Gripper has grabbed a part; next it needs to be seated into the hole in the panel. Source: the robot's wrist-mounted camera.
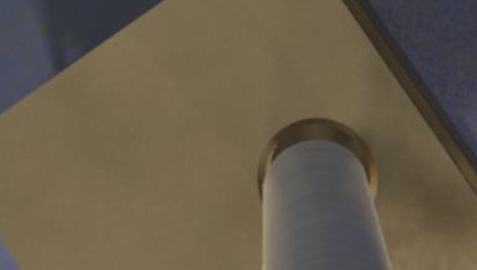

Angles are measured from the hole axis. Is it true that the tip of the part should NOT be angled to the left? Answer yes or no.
yes
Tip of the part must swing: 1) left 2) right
2
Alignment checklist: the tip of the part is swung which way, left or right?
left
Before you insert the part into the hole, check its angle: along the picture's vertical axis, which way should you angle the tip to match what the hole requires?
Down
